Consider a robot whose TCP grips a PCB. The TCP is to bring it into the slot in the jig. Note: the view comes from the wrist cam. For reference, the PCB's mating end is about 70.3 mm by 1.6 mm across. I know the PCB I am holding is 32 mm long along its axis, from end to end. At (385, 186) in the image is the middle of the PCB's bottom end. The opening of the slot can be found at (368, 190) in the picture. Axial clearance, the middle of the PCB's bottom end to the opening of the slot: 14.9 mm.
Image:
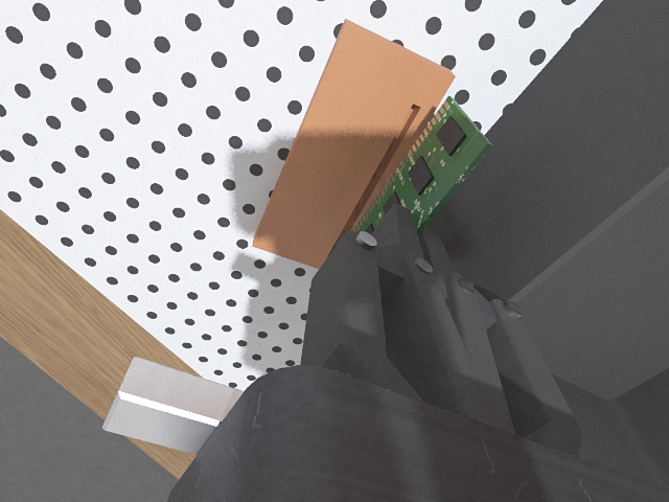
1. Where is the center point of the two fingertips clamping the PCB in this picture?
(400, 230)
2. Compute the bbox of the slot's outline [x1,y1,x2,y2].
[327, 103, 421, 259]
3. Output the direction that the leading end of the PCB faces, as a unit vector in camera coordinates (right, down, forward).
[-0.09, -0.63, 0.77]
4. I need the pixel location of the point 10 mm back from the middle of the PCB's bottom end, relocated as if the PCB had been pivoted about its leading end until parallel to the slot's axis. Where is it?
(388, 202)
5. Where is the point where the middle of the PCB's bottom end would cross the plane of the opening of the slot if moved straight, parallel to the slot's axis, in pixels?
(381, 166)
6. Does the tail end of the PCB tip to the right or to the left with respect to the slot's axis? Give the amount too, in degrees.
5 degrees right
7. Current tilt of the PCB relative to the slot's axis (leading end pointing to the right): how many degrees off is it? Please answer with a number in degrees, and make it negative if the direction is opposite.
-5
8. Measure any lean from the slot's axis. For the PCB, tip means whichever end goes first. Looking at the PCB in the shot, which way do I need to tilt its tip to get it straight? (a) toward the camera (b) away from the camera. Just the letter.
b
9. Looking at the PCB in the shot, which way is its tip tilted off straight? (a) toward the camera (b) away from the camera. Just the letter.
a
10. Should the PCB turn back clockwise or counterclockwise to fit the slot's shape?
counterclockwise
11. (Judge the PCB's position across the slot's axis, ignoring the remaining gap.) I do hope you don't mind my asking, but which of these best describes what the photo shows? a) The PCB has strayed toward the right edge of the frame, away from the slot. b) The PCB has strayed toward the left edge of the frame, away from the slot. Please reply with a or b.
a
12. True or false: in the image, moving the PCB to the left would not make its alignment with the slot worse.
True
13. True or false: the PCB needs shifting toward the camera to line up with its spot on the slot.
False
